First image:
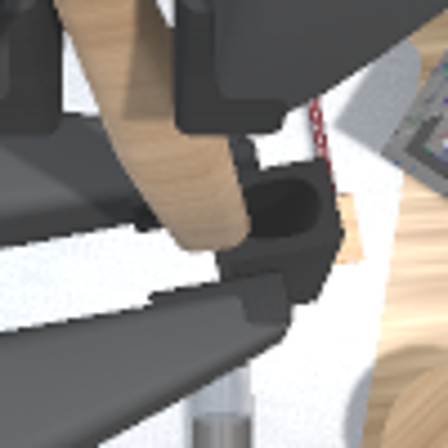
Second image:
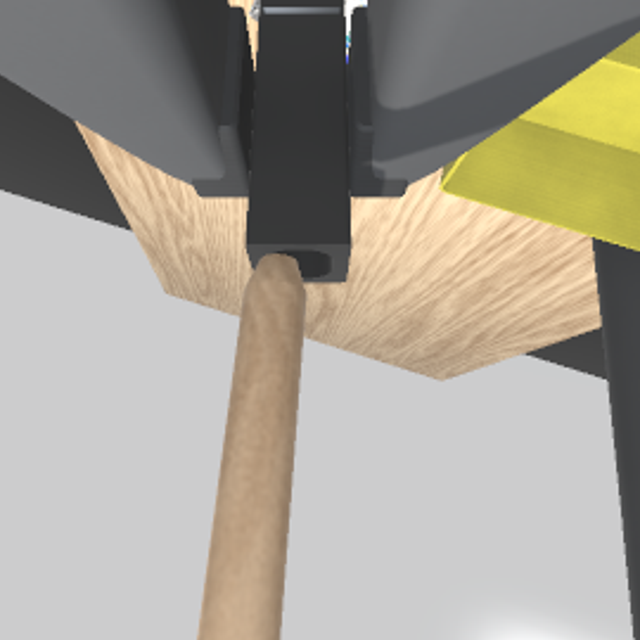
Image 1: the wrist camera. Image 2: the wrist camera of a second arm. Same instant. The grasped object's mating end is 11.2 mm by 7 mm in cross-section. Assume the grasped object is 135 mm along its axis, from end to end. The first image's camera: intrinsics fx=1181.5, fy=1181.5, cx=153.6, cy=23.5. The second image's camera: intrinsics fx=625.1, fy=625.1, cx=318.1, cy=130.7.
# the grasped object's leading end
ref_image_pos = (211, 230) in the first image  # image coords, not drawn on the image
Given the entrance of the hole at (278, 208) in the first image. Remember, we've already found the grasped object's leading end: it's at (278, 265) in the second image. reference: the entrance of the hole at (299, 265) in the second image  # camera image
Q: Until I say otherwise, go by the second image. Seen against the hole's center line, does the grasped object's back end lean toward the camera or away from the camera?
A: Toward

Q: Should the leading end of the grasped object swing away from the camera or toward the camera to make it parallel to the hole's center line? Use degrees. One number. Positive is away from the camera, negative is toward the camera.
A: -5

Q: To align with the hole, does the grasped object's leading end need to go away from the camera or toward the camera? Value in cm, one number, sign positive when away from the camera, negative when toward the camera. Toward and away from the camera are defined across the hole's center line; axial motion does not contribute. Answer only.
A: 1.04

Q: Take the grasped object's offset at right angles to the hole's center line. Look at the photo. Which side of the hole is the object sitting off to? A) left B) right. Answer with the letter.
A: A

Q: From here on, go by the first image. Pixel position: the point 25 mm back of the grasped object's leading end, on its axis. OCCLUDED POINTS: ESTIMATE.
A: (196, 198)

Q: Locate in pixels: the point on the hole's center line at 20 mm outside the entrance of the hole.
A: (285, 169)

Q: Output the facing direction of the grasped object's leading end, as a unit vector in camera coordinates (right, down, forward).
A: [0.12, 0.33, 0.94]

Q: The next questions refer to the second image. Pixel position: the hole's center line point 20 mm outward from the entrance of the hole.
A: (297, 429)

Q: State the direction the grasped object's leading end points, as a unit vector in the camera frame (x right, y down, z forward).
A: [0.06, -0.83, 0.56]

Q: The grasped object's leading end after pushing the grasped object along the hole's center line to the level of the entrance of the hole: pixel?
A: (279, 238)

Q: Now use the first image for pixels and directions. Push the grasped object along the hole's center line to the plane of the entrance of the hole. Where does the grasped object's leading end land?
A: (211, 235)
